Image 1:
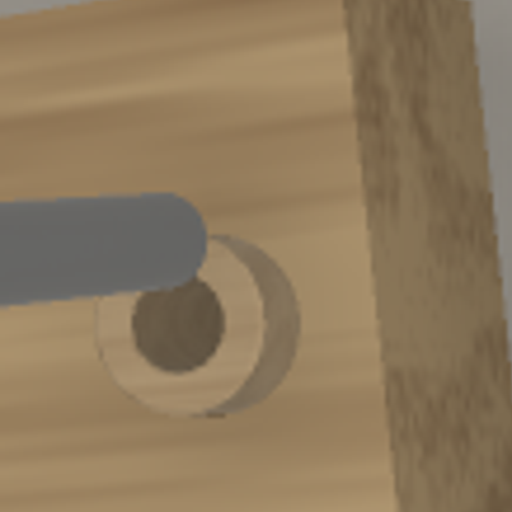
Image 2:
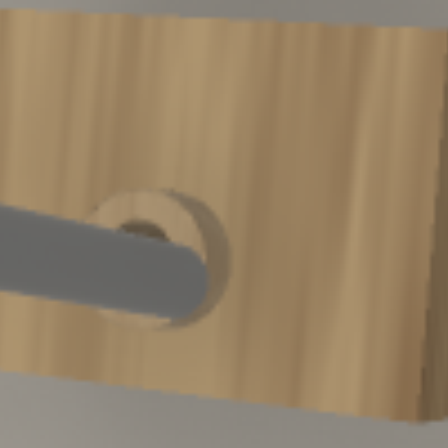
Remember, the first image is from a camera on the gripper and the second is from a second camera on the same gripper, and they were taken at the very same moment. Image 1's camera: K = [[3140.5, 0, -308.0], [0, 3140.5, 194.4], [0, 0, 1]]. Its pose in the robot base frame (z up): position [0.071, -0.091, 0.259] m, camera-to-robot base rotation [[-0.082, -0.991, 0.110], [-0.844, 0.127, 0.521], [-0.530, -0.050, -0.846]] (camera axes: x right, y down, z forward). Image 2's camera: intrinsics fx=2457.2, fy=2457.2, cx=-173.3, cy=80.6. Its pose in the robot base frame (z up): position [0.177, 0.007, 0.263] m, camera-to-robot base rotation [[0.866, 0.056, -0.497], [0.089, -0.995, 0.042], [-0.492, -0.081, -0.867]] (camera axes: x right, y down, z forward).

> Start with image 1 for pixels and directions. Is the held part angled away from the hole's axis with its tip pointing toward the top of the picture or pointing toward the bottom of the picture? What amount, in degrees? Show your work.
Tip at (163,240)
20 mm back along its center line: (30,251)
If it were straight, that would be at (45,229)
The difference has a component of 22.9 px toward the bottom of the picture
At about 14.56 px/mm, that's 22.9 / 14.56 = 1.6 mm
Its tail end leans asin(1.6 / 20) = 5° that way, so its tip points toward the top of the picture
Answer: Up, 5°

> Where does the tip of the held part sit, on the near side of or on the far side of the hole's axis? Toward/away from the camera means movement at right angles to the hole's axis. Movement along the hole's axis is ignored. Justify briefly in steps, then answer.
Image 1: tip at (163,240), hole at (175,323)
Image 2: tip at (173,281), hole at (136,258)
Let g be the gap along the axis, d the offset away from image 1's camera, and s the offset downward in image 1
s ≈ -6.1 mm
In image 1 it looks 1.1 mm out along the axis: 0.4 g + 0.92 d + 0.03 s = 1.1
In image 2 it looks -3.5 mm out along the axis: 0.38 g - 0.2 d + 0.9 s = -3.5
Solving: g = 4.9 mm, d = -0.7 mm
Answer: Near side

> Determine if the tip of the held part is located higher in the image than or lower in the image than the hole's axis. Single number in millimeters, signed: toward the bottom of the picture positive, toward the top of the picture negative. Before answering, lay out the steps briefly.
Tip at (163,240), hole at (175,323)
Gap along the axis ≈ 4.8 mm
Pushed straight in, it lands at (188,243)
Its miss has a component of 80.8 px toward the top of the picture
Scale that way ≈ 13.28 px/mm
Offset = 80.8 / 13.28 = 6.1 mm
Answer: -6.1

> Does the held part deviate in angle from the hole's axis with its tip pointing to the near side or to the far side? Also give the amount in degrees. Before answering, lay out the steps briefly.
If it were straight, the held part would be seen about 24° from end-on
It's seen about 27° from end-on
Its tail end leans 27 - 24 = 3° to the far side, so its tip points to the near side
Answer: Near side, 3°

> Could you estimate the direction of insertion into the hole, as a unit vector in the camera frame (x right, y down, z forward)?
[0.53, 0.05, 0.85]

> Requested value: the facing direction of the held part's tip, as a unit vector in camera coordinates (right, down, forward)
[0.58, -0.03, 0.81]

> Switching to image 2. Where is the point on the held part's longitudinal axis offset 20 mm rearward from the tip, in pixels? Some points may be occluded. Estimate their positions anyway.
(76,262)

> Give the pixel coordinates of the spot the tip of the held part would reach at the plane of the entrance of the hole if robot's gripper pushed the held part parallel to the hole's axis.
(192,282)
